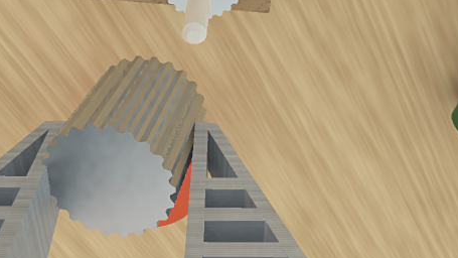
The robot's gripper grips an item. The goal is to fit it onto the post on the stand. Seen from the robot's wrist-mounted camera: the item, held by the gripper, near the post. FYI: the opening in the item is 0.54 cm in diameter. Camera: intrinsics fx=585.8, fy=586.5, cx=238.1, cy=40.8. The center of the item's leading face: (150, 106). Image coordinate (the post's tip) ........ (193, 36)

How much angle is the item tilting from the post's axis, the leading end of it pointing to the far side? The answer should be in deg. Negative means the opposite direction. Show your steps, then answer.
Leading end at (150, 106)
20 mm back along its center line: (109, 179)
If it were straight, that would be at (131, 191)
The difference has a component of 6.7 px to the near side
At about 4.99 px/mm, that's 6.7 / 4.99 = 1.3 mm
Its rear end leans asin(1.3 / 20) = 4° that way, so its leading end points to the far side
Answer: 4

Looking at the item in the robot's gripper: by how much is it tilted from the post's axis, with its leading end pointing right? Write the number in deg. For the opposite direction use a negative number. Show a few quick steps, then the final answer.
Leading end at (150, 106)
20 mm back along its center line: (109, 179)
If it were straight, that would be at (131, 191)
The difference has a component of 23.0 px left
At about 7.0 px/mm, that's 23.0 / 7.0 = 3.3 mm
Its rear end leans asin(3.3 / 20) = 9° that way, so its leading end points right
Answer: 9

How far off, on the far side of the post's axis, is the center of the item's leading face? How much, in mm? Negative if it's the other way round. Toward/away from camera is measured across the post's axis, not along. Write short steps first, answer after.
Leading end at (150, 106), post at (193, 36)
Gap along the axis ≈ 20.3 mm
Pushed straight on, it lands at (164, 46)
Its miss has a component of 15.0 px to the far side
Scale that way ≈ 4.2 px/mm
Offset = 15.0 / 4.2 = 3.6 mm
Answer: 3.6

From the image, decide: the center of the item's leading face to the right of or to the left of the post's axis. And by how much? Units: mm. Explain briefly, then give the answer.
Leading end at (150, 106), post at (193, 36)
Gap along the axis ≈ 20.3 mm
Pushed straight on, it lands at (164, 46)
Its miss has a component of 26.5 px left
Scale that way ≈ 4.96 px/mm
Offset = 26.5 / 4.96 = 5.3 mm
Answer: Left, 5.3 mm

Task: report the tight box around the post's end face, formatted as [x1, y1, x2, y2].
[186, 30, 200, 42]

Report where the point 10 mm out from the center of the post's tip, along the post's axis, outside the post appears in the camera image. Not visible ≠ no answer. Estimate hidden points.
(189, 63)

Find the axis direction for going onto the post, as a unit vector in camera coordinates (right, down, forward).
[0.01, -0.52, 0.86]
